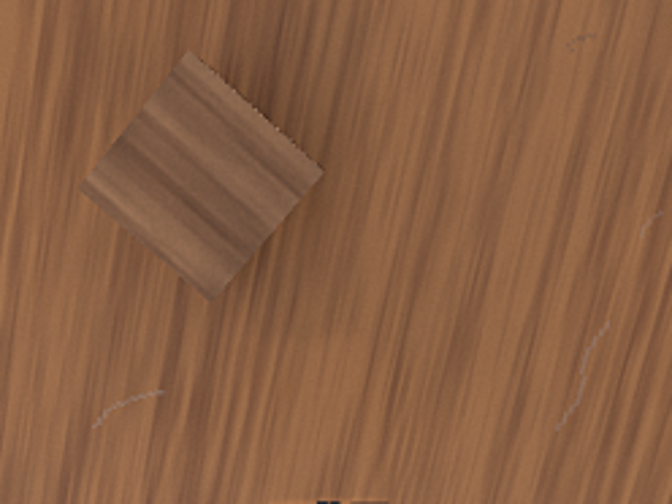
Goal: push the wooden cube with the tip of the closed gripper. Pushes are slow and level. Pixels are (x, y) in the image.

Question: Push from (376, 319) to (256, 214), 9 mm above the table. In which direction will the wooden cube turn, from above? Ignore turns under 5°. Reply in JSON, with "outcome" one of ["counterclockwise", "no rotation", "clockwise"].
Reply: {"outcome": "no rotation"}
